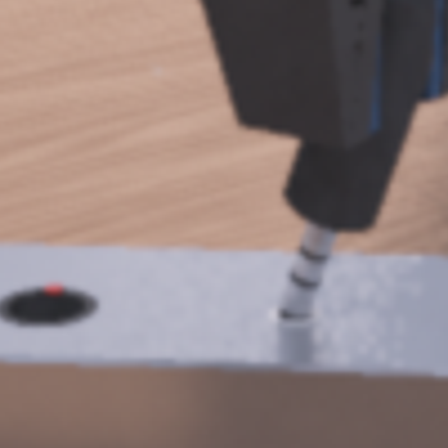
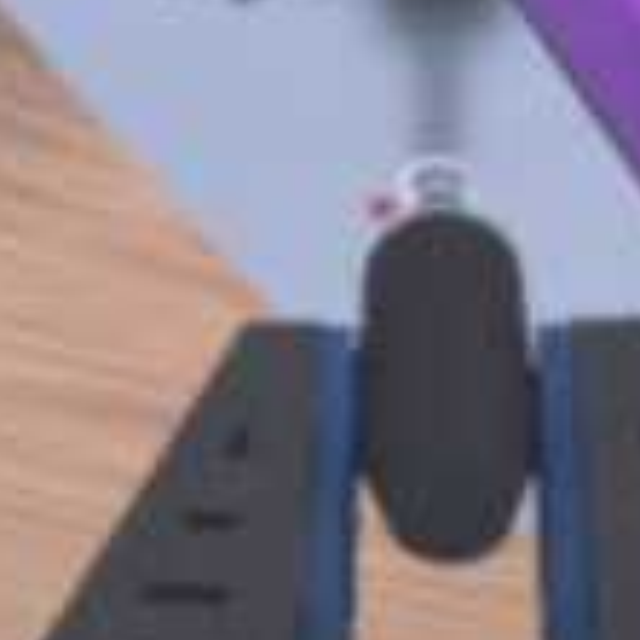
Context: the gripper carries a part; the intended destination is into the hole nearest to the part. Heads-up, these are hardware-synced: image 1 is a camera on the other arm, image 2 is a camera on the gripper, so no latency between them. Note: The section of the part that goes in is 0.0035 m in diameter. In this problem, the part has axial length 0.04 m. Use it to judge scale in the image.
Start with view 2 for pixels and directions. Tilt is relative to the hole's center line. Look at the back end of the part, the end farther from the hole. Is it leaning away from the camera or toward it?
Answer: Toward it

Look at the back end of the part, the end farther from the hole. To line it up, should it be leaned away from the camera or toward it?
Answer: Away
